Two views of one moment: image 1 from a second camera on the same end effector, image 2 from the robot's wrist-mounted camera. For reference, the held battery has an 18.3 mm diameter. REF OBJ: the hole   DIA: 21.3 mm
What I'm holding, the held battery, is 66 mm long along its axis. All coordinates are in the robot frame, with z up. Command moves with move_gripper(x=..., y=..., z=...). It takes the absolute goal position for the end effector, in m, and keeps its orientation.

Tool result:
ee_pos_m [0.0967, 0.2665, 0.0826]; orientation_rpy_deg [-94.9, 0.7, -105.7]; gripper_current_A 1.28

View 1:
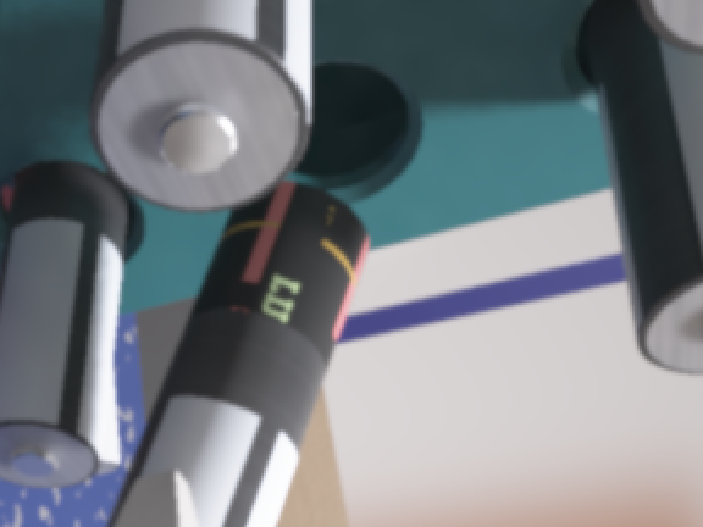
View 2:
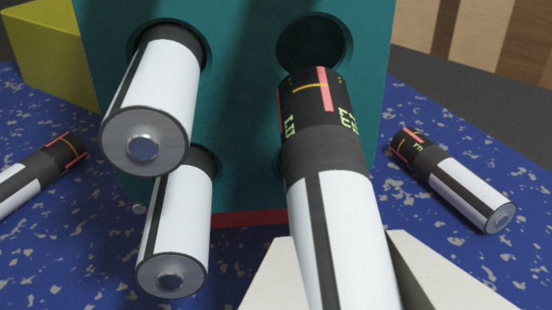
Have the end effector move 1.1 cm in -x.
move_gripper(x=0.0857, y=0.2665, z=0.0826)

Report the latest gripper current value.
1.28 A
